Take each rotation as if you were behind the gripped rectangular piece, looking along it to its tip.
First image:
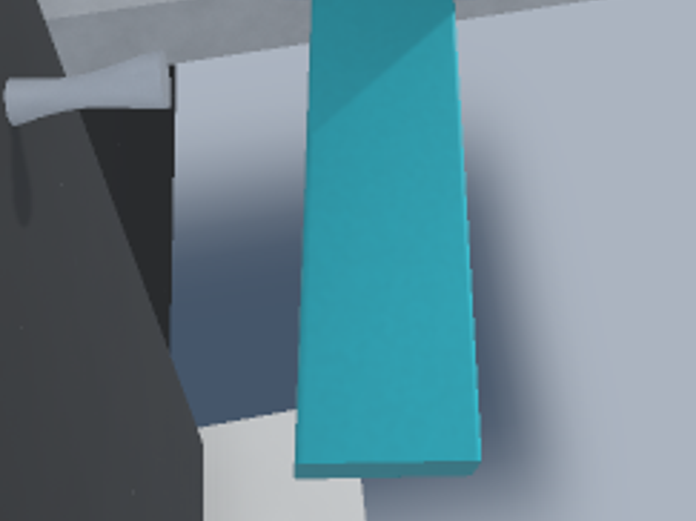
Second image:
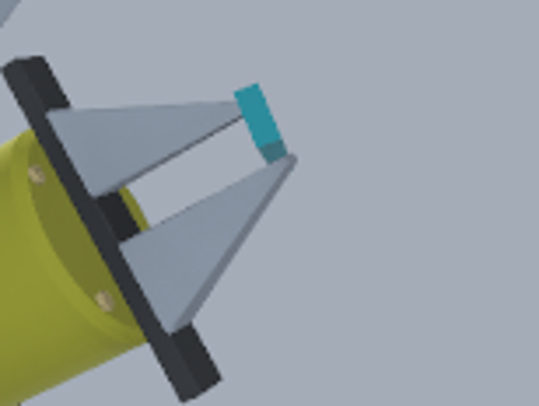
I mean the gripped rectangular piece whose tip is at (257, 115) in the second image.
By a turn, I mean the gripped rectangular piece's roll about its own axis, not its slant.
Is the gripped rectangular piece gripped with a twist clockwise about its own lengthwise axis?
No
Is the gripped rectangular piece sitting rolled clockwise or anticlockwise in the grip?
Anticlockwise
